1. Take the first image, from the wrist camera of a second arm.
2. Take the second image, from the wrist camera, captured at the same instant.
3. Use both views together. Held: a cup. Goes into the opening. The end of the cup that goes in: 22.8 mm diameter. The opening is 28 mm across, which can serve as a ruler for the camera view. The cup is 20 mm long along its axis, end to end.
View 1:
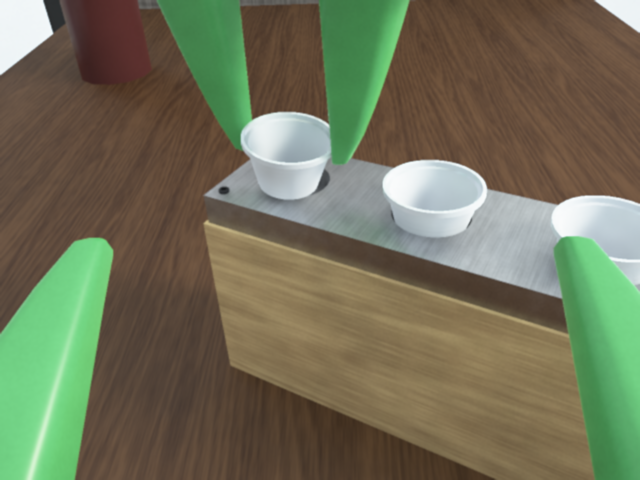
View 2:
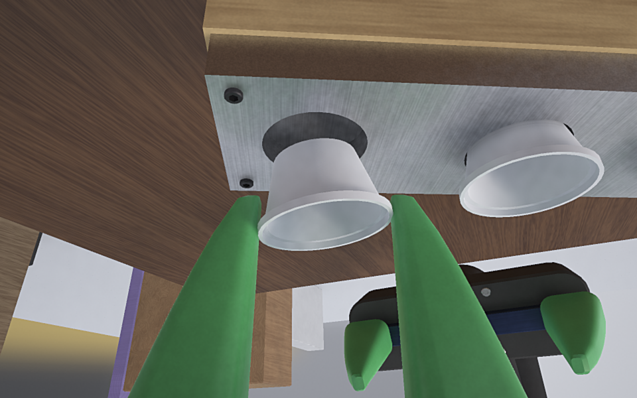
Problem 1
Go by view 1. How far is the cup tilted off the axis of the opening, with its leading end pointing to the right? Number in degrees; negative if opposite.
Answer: -5
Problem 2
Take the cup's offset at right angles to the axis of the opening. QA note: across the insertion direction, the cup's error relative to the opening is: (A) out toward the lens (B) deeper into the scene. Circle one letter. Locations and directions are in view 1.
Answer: A
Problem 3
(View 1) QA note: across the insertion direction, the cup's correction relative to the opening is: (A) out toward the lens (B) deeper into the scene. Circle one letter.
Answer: B
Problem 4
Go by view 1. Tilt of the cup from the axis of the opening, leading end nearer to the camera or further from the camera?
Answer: Further
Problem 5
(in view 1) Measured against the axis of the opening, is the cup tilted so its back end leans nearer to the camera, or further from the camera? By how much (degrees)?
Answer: Nearer, 7°
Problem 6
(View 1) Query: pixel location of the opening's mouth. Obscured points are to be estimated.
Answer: (294, 179)
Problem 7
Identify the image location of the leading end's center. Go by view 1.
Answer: (288, 181)
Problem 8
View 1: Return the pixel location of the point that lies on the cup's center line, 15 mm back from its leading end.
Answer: (289, 147)
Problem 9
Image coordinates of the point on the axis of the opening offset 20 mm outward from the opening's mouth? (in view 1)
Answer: (290, 132)
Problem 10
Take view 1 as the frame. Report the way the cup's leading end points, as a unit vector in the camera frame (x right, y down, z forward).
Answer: [-0.06, 0.73, 0.68]
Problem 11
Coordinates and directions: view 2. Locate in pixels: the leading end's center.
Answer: (314, 161)
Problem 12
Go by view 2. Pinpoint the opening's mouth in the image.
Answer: (314, 146)
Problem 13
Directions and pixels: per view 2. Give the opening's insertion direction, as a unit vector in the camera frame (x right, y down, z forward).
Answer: [-0.02, -0.88, 0.47]
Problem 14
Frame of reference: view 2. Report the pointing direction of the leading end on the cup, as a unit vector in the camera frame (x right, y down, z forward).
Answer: [-0.15, -0.90, 0.41]
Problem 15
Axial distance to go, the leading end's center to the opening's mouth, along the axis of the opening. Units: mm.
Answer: 1.7 mm
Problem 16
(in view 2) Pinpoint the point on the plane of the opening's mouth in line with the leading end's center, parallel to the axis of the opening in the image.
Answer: (314, 156)
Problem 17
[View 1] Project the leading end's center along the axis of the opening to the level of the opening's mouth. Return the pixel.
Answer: (288, 184)
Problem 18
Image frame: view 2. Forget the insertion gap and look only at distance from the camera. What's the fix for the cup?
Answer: Move it toward the camera.
